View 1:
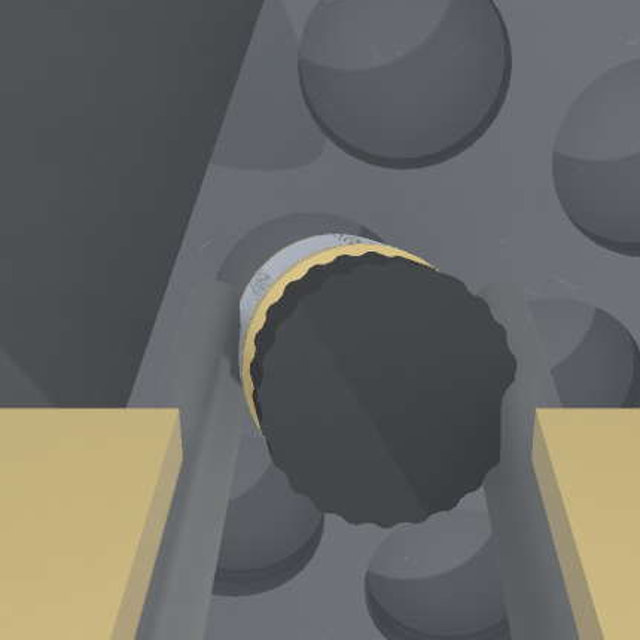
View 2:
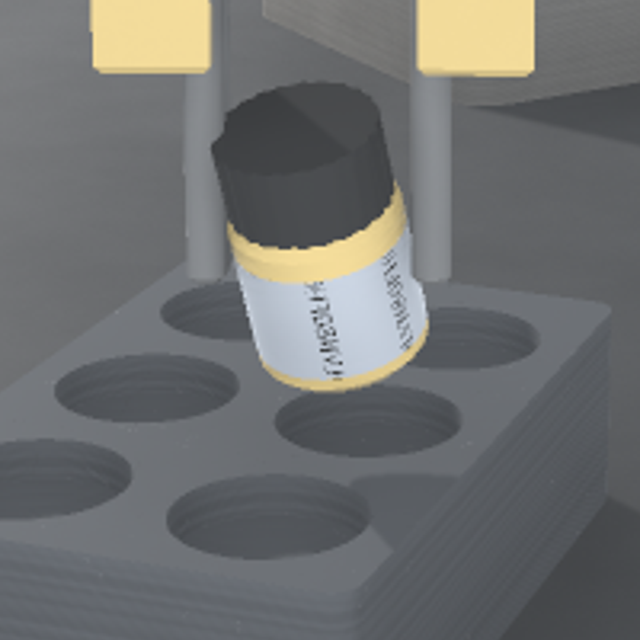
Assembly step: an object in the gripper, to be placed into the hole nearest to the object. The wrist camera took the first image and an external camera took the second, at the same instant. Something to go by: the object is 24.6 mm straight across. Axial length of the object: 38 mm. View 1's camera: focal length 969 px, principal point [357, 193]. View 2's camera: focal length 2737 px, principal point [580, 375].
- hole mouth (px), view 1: [312, 307]
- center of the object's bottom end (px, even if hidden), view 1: [331, 330]
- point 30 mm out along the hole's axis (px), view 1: [299, 415]
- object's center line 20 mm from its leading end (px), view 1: [358, 359]
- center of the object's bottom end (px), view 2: [346, 347]
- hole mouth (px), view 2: [369, 419]
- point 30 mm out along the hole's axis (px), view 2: [366, 224]
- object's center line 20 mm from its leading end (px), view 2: [319, 233]
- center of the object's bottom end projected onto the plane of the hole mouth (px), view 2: [347, 424]
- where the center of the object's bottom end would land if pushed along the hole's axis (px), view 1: [334, 294]

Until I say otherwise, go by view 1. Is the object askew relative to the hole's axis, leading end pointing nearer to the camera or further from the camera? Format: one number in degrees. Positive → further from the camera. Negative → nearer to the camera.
16

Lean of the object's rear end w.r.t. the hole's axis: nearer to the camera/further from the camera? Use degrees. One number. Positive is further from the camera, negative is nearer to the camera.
-16

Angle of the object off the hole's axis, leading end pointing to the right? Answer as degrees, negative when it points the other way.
-8

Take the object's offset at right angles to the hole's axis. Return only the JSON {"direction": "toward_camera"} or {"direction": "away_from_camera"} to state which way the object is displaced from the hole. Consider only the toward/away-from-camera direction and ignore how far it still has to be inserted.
{"direction": "toward_camera"}

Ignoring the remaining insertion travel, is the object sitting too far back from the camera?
No.

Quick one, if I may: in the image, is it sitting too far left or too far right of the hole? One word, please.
right

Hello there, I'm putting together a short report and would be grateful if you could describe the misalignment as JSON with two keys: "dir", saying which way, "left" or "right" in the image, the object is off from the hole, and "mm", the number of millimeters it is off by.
{"dir": "right", "mm": 2.9}
